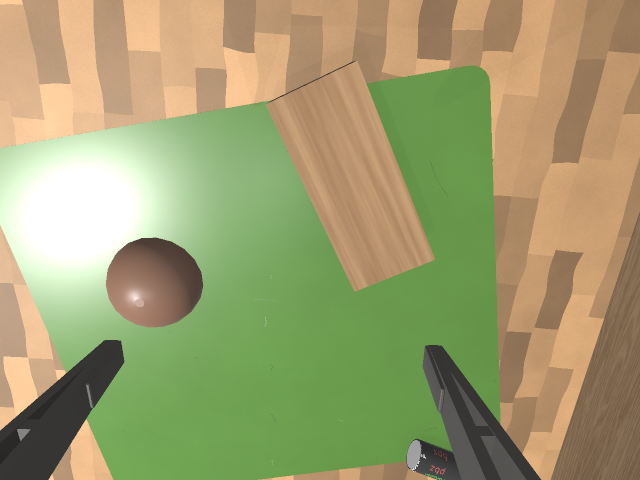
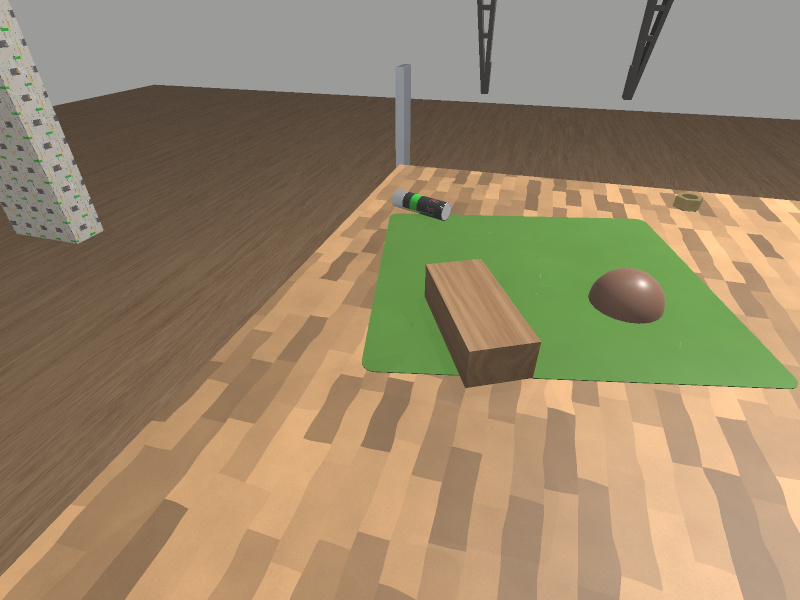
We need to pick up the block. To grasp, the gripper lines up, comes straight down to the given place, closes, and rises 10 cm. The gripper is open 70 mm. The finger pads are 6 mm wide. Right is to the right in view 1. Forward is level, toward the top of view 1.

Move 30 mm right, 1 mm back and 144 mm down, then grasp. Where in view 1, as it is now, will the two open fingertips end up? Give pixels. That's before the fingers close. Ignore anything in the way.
(291, 192) and (422, 194)

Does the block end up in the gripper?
Yes.

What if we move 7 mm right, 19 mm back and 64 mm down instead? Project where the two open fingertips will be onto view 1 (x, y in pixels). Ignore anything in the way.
(218, 294) and (402, 297)

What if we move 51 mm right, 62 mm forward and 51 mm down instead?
(336, 66) and (578, 70)

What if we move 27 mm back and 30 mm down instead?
(176, 368) and (397, 371)
